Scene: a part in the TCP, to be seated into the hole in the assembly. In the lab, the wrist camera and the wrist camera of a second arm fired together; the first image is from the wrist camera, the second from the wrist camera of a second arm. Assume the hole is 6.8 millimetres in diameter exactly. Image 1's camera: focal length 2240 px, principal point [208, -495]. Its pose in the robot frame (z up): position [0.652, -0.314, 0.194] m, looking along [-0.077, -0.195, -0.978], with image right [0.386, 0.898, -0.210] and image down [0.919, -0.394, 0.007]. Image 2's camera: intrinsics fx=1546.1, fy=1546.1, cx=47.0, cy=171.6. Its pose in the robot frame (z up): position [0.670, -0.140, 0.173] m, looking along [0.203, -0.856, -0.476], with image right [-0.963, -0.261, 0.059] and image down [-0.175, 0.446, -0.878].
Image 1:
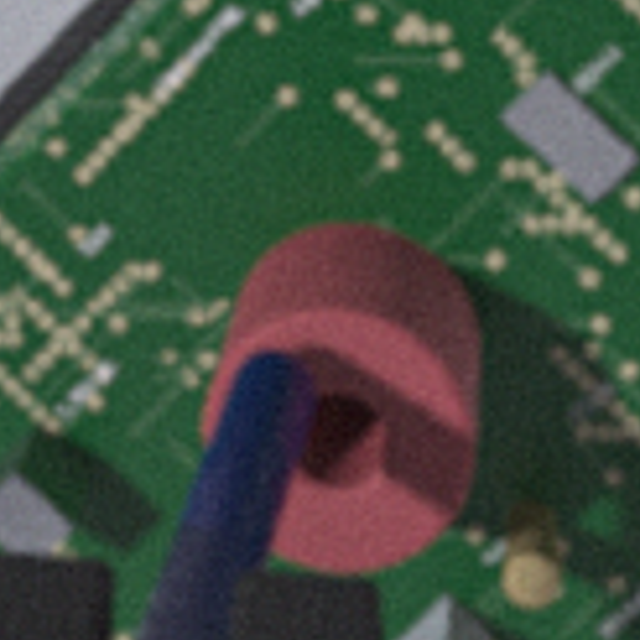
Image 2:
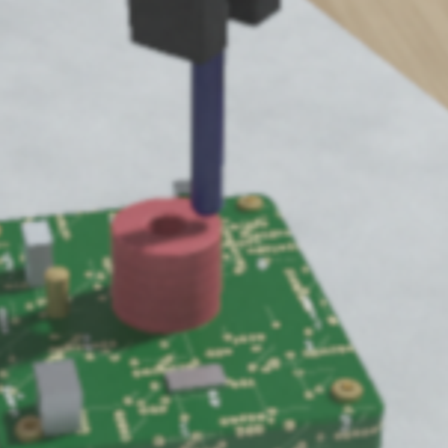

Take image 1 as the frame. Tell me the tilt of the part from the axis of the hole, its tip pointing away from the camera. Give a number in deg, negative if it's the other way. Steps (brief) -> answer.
Tip at [279, 372]
20 mm back along its center line: [223, 542]
If it were straight, that would be at [242, 529]
The difference has a component of 17.5 px away from the camera
At about 16.32 px/mm, that's 17.5 / 16.32 = 1.1 mm
Its rear end leans asin(1.1 / 20) = 3° that way, so its tip points towards the camera
Answer: -3
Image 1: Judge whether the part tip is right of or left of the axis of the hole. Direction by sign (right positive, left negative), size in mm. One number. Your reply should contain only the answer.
-4.7
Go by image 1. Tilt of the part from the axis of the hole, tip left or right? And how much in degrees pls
Right, 3 degrees
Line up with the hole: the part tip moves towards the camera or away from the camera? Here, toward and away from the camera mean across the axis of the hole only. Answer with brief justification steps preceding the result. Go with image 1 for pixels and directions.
Image 1: tip at [279, 372], hole at [337, 444]
Image 2: tip at [206, 216], hole at [166, 223]
Let g be the gap along the axis, d the offset away from image 1's camera, and s the offset to the right in image 1
s ≈ -4.7 mm
In image 1 it looks -3.5 mm out along the axis: 0.46 g + 0.89 d + 0.03 s = -3.5
In image 2 it looks 1.3 mm out along the axis: 0.86 g + 0.37 d - 0.36 s = 1.3
Solving: g = 1.5 mm, d = -4.6 mm
Answer: Away
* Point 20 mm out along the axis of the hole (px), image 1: [309, 609]
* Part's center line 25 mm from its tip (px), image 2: [207, 74]
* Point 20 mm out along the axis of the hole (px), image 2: [166, 116]
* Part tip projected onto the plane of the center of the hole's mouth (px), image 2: [206, 224]
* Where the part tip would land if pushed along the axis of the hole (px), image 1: [282, 362]
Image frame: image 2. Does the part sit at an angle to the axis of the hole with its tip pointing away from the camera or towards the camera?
Towards
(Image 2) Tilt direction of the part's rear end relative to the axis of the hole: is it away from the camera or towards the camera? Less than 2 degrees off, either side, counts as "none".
Away
